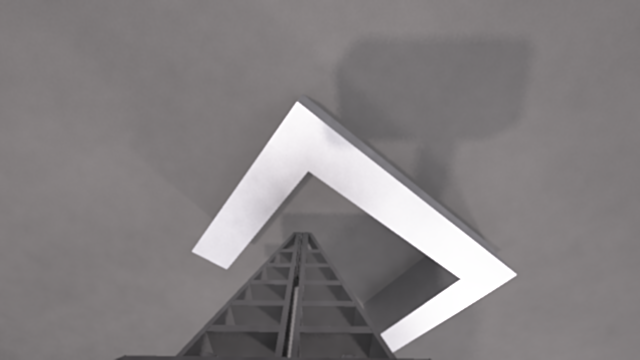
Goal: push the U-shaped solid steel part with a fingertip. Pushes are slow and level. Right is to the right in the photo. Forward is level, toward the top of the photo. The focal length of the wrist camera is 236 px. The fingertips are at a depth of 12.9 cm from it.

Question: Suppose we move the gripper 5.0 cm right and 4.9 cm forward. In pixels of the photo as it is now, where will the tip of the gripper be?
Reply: [409, 152]

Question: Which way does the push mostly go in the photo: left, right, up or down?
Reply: right

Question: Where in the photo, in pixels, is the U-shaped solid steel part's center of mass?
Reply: [370, 231]

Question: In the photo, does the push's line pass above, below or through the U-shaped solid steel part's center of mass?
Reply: Above it

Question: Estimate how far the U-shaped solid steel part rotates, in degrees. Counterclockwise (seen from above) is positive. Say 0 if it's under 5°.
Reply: -21

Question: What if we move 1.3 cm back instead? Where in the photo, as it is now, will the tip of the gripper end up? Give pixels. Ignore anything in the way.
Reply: [303, 255]

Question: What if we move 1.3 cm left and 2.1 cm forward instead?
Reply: [276, 204]

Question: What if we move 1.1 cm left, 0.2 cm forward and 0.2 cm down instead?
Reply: [283, 231]
